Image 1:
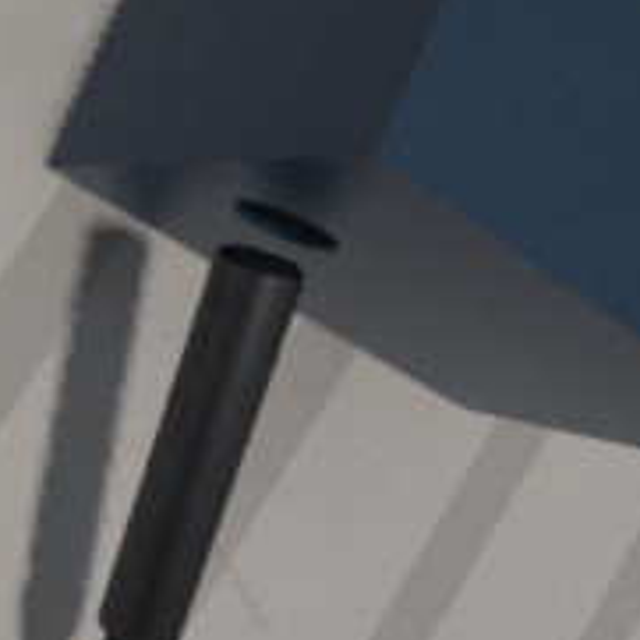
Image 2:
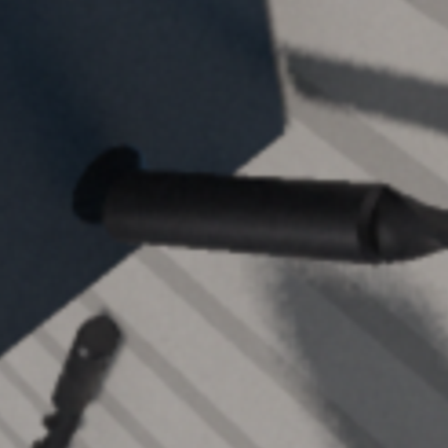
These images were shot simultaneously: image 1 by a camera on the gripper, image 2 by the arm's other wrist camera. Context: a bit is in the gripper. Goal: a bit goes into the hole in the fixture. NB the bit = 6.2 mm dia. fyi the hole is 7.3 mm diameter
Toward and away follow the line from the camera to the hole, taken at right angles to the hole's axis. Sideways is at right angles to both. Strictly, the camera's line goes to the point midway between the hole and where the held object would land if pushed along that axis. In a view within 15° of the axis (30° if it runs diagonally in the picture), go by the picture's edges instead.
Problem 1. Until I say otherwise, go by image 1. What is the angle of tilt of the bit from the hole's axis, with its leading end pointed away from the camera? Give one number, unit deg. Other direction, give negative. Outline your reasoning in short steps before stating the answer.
If it were straight, the bit would be seen about 78° from end-on
It's seen about 98° from end-on
Its back end leans 98 - 78 = 20° away from the camera, so its leading end points toward the camera
So: -20

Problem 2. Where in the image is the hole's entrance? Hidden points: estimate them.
(284,226)

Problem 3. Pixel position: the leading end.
(263,255)

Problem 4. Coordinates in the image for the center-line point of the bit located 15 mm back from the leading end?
(194,461)

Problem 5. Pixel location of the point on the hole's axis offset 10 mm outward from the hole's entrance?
(224,363)

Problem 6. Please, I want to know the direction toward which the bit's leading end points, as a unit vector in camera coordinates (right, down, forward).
[0.27, -0.92, -0.27]

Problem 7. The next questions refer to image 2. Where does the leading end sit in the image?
(125,205)

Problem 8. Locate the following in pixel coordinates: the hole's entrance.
(110,185)

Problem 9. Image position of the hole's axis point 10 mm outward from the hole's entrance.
(179,233)

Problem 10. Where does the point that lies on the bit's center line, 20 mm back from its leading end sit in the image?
(299,217)

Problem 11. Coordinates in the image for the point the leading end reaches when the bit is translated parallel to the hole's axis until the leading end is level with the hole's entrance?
(109,193)

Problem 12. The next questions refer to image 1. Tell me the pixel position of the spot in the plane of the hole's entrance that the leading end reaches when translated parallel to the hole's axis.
(278,221)
